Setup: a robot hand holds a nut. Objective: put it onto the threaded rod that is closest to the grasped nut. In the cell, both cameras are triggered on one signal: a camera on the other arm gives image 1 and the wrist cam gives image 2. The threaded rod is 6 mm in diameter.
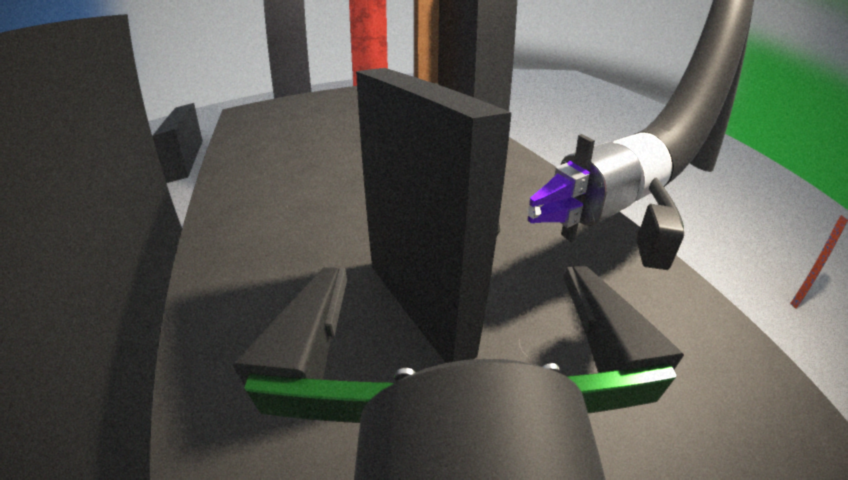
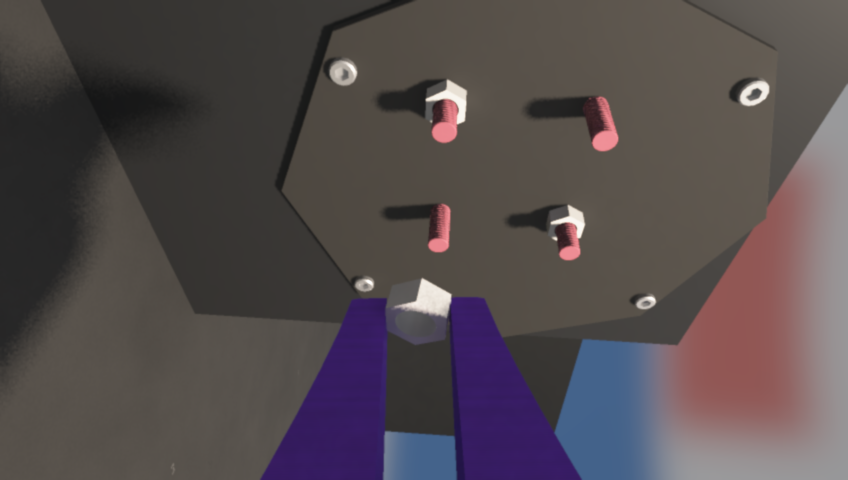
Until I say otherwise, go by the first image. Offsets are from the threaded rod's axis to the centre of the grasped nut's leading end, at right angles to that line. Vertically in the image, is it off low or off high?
Low
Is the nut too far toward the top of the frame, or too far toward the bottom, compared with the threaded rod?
Too far toward the bottom
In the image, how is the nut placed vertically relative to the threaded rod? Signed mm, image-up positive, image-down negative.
-3.0 mm
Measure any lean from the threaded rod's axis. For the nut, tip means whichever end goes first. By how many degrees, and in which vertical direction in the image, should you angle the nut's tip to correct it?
7° down
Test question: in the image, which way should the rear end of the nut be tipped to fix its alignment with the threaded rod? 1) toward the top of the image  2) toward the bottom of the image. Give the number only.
1
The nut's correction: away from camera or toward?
Away from the camera.
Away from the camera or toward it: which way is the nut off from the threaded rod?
toward
